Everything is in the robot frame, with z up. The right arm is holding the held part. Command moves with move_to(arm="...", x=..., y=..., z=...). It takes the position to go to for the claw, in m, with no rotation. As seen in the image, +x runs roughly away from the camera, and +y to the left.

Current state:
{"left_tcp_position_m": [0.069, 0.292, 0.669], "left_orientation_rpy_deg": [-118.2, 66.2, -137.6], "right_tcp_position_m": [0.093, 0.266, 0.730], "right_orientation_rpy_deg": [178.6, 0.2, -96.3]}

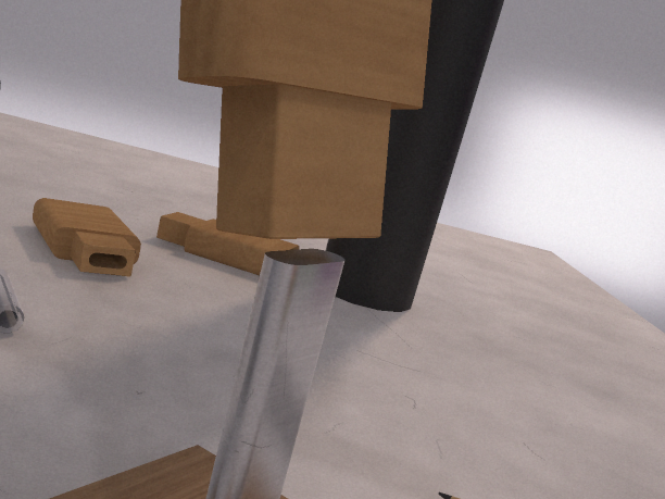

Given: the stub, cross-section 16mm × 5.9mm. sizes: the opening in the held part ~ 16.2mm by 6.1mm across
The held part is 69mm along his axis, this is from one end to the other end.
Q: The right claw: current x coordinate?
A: 0.093
